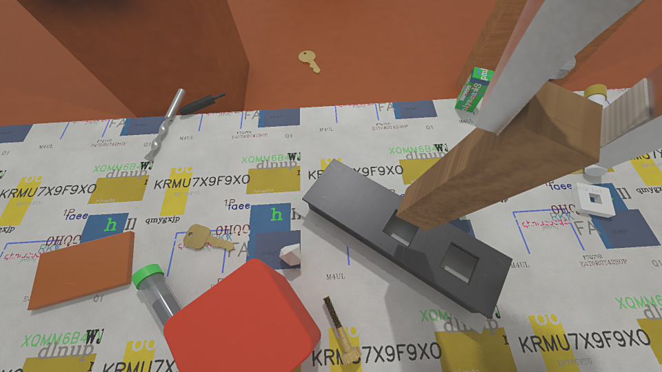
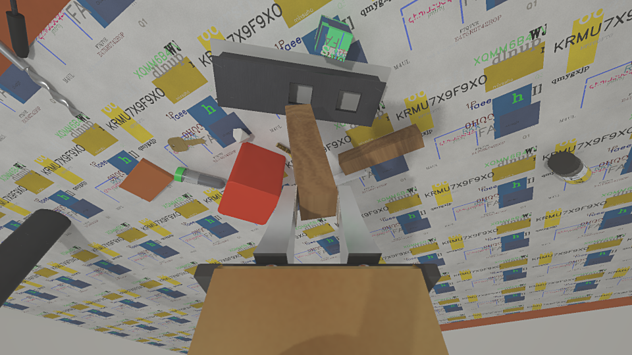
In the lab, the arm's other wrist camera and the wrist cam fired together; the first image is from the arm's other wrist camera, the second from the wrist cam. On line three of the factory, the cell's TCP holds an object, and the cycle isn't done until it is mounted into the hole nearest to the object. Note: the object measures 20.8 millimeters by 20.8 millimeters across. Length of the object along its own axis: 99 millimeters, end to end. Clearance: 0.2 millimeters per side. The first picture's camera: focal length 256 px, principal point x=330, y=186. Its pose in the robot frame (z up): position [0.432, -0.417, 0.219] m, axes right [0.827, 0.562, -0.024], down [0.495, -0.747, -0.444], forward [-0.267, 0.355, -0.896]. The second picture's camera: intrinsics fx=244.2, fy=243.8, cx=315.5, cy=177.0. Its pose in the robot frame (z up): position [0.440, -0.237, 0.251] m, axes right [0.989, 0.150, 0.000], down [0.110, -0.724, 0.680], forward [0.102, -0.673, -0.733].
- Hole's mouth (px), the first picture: x=401, y=227
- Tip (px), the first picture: x=416, y=209
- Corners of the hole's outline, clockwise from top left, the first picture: x=396, y=209, x=420, y=223, x=408, y=246, x=383, y=231
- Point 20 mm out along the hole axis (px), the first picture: x=408, y=219
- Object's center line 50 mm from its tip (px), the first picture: x=462, y=180
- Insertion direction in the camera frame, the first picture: [0.02, 0.44, 0.90]
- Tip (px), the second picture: x=298, y=116
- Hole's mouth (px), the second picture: x=300, y=95
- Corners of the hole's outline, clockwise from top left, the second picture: x=290, y=83, x=312, y=86, x=309, y=107, x=288, y=104
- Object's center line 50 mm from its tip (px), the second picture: x=306, y=153
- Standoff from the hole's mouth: 40 mm
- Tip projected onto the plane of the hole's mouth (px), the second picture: x=300, y=95
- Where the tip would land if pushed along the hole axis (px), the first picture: x=402, y=227
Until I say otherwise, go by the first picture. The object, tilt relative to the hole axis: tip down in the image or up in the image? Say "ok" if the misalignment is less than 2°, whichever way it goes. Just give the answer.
Up
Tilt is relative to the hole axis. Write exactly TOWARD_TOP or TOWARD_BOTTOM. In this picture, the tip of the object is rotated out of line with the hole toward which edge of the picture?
TOWARD_TOP
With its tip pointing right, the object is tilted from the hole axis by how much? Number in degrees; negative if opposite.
-8
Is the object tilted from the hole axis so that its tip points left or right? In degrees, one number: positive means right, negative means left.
-8
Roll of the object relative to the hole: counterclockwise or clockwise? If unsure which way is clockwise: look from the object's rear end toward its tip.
Counterclockwise
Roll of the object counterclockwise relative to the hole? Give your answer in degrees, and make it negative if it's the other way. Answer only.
9
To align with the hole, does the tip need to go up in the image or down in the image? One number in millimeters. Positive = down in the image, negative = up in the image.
0
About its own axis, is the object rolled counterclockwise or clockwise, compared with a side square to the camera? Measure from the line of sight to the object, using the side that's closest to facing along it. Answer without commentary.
Counterclockwise
